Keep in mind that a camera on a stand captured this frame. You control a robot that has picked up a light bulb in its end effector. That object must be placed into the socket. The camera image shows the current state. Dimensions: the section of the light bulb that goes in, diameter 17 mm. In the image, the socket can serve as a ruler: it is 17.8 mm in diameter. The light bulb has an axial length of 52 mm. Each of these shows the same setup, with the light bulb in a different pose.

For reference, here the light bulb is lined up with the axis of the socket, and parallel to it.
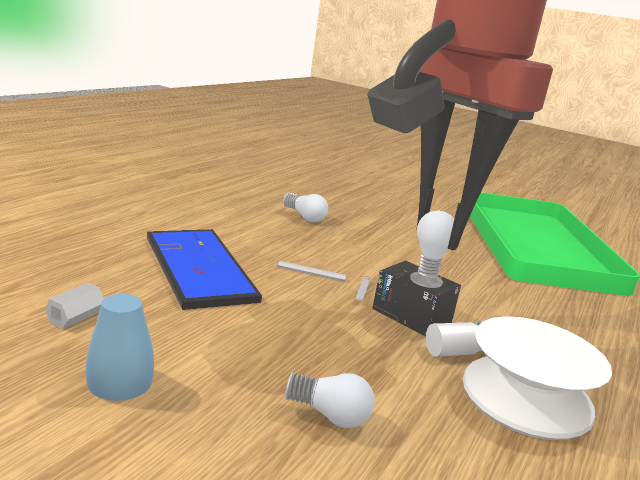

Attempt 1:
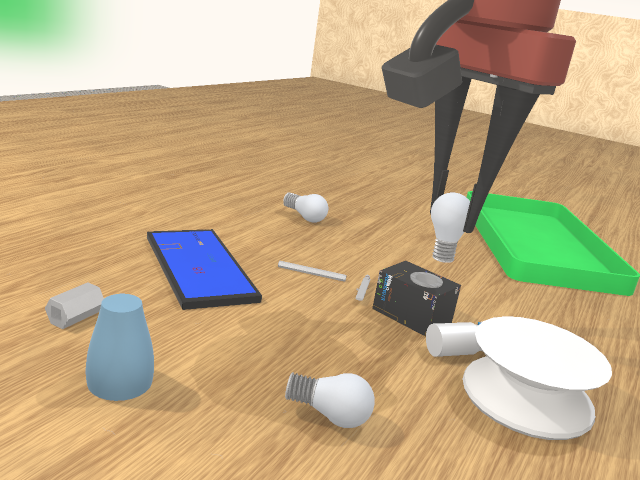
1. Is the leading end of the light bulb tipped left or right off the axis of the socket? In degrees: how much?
1° right

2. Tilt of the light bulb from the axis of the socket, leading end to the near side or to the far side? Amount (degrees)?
1° to the near side
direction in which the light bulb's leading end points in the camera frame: [-0.12, 0.93, 0.35]
